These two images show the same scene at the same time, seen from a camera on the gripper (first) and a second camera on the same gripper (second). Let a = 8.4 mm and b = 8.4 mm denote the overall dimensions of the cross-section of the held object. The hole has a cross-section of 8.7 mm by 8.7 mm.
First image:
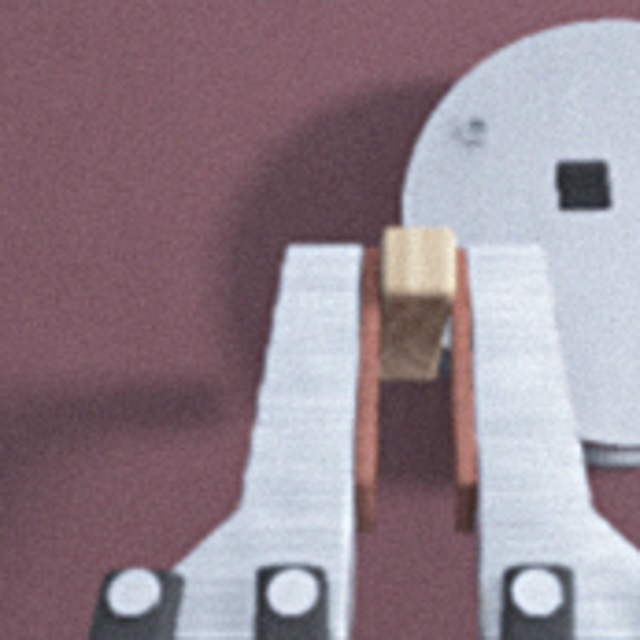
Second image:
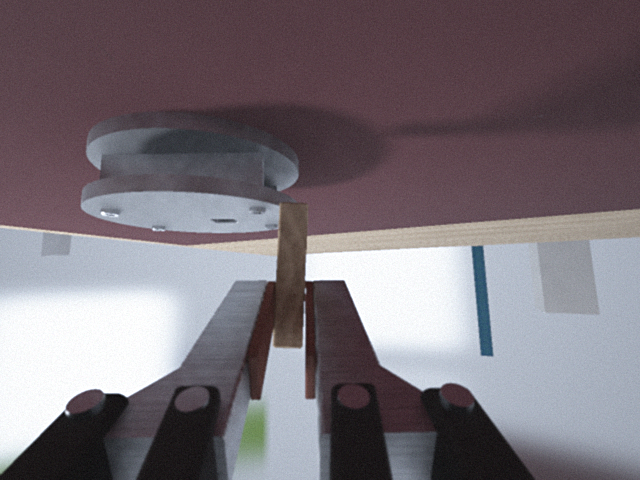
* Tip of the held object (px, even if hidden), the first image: [406, 353]
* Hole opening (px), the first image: [582, 185]
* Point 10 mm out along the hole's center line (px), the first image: [591, 159]
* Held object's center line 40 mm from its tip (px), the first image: [419, 260]
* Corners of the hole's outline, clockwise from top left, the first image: [553, 160], [607, 159], [612, 209], [557, 210]
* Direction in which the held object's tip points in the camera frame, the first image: [-0.04, 0.41, 0.91]
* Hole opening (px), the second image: [224, 221]
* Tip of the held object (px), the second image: [294, 204]
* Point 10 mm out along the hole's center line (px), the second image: [223, 246]
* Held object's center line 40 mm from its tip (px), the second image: [288, 341]
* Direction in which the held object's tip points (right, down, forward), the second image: [0.04, -0.99, 0.12]
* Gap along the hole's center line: 0 mm
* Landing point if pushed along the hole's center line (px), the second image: [294, 203]
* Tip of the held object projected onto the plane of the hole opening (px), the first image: [406, 353]
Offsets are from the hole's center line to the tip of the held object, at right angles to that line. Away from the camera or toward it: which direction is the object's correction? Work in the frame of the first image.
Away from the camera.
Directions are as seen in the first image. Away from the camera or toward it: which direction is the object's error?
Toward the camera.
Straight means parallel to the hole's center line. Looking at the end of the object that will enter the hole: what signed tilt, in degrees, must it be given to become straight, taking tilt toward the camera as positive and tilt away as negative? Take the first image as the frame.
-2.2°
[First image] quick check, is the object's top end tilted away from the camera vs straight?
yes
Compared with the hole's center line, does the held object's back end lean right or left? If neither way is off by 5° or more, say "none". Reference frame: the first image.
none
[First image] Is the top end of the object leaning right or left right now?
Right
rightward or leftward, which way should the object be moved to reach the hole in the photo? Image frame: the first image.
rightward
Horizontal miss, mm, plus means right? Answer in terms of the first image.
-22 mm
